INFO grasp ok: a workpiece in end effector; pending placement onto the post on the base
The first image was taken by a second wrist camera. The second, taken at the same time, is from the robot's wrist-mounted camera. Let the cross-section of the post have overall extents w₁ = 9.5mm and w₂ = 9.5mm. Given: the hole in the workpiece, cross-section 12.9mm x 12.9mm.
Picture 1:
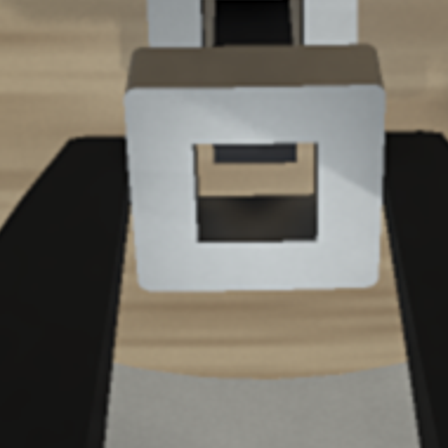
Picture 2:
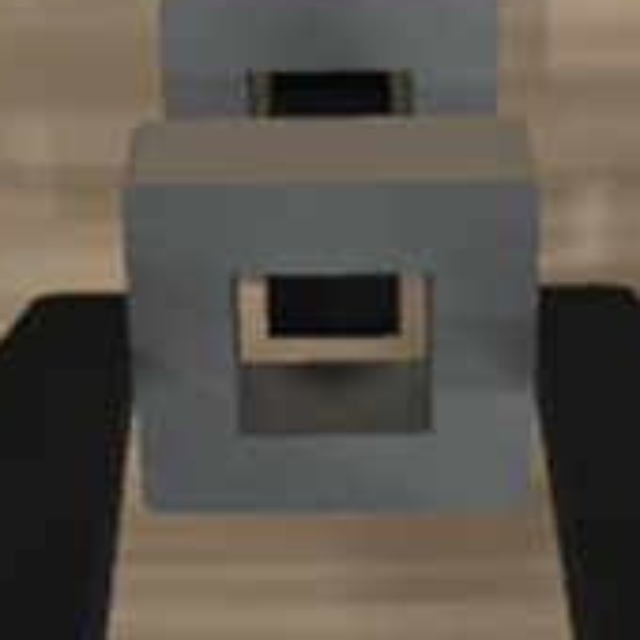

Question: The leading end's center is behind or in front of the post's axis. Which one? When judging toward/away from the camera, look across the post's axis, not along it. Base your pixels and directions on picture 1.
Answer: behind
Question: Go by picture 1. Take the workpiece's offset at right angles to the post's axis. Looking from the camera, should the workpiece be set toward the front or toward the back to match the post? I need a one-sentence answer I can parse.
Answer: It should be set toward the front.
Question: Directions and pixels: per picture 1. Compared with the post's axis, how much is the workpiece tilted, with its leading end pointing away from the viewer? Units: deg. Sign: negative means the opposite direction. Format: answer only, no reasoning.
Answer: 0
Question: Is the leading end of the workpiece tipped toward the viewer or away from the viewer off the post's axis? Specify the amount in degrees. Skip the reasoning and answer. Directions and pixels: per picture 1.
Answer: 0°
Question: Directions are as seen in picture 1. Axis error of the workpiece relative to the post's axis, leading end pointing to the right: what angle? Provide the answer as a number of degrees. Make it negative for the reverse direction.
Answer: 0
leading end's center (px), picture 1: [255, 148]
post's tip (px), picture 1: [254, 128]
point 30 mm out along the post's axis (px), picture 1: [258, 299]
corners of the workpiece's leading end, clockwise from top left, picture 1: [130, 45], [377, 42], [370, 238], [143, 242]
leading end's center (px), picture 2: [332, 283]
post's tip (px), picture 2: [333, 282]
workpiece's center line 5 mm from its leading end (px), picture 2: [333, 323]
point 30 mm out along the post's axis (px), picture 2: [337, 557]
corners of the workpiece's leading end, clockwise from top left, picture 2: [130, 117], [527, 111], [517, 430], [152, 436]
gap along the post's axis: 2.1 mm
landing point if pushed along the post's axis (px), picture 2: [332, 267]
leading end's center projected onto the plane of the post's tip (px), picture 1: [255, 138]
